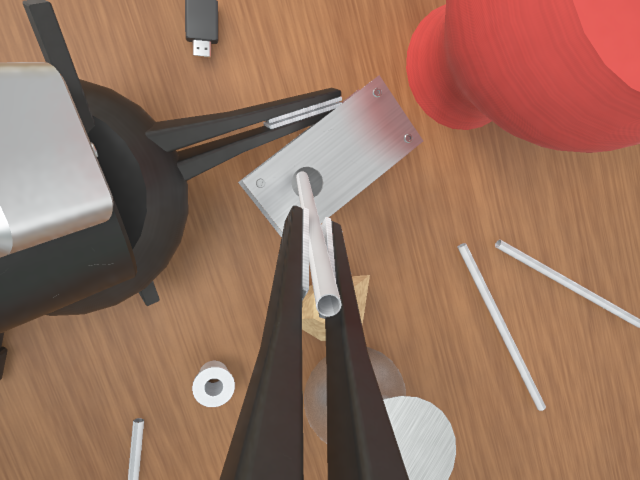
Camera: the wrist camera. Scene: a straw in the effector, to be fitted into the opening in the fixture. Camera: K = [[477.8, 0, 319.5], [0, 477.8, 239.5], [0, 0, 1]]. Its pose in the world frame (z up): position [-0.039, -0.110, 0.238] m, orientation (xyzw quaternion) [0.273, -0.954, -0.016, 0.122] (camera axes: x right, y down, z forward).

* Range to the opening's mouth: 21.1 cm
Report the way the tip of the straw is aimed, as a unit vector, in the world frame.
[0.02, -0.28, -0.96]
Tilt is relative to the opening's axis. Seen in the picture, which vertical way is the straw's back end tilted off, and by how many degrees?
Down, 14°
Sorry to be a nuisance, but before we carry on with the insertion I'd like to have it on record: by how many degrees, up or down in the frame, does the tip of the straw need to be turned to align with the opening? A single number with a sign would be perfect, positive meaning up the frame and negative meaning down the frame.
-14°
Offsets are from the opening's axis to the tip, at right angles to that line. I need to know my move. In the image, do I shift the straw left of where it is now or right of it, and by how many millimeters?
Right of it, 4 mm
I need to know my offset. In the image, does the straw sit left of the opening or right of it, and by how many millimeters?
Left of it, 4 mm
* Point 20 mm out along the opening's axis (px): (317, 182)
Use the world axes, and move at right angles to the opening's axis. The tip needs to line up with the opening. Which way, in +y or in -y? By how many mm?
1 mm -y
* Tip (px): (302, 177)
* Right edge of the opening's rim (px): (323, 183)
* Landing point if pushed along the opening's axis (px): (297, 178)
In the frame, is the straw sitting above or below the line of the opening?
Above
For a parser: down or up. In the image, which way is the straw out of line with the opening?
up
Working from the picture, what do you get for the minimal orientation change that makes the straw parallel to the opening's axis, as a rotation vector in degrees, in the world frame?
[16, 1, 0]
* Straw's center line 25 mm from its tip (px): (305, 192)
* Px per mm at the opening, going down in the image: 2.3
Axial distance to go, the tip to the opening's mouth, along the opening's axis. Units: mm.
Hard to tell from nearly end-on: about 0 to 15 mm. A look from the side would help.
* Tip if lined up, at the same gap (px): (312, 182)
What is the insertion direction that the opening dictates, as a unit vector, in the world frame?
[0.00, 0.00, -1.00]
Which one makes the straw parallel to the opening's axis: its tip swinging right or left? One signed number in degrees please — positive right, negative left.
-8
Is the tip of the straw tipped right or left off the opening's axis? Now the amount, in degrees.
8° right
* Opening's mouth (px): (307, 182)
